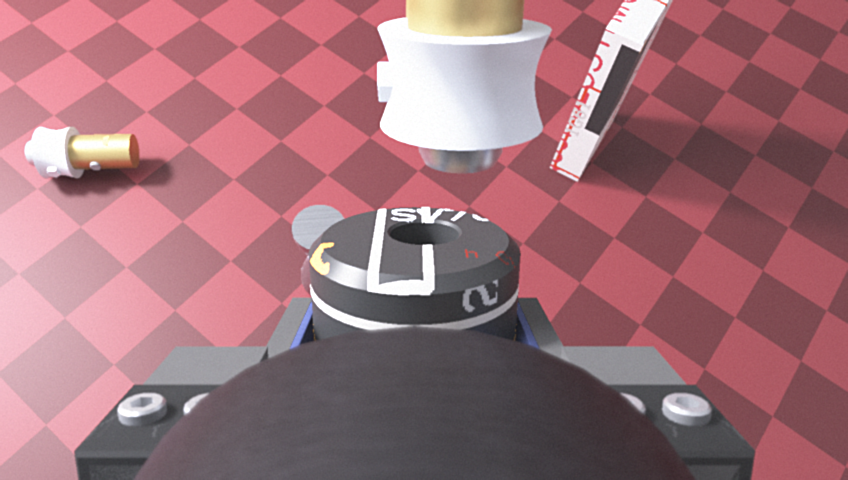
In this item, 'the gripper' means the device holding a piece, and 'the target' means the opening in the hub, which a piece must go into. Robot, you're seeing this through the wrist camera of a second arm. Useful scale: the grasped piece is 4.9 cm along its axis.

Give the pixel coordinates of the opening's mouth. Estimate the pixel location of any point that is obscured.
(424,231)

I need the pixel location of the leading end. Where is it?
(460,160)

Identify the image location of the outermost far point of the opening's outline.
(425,219)

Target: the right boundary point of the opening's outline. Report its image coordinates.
(459,231)

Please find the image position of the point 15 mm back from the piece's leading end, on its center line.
(463,66)

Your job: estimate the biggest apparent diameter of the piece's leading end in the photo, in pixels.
72

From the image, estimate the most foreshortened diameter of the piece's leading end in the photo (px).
25

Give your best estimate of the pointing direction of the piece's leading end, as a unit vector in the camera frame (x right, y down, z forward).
[0.00, 0.89, 0.46]

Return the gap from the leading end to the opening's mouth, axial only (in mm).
19.0

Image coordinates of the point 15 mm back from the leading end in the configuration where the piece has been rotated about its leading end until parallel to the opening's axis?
(462,64)

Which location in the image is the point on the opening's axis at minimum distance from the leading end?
(425,136)

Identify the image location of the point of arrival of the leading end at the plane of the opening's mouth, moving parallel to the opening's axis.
(457,267)

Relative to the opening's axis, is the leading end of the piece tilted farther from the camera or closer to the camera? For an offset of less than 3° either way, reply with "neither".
farther

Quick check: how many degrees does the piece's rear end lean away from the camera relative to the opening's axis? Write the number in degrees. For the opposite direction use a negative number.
-6

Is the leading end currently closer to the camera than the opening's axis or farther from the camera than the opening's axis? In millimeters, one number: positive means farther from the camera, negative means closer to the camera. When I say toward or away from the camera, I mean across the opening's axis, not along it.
-17.7

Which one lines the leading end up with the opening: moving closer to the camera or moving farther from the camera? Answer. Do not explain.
farther
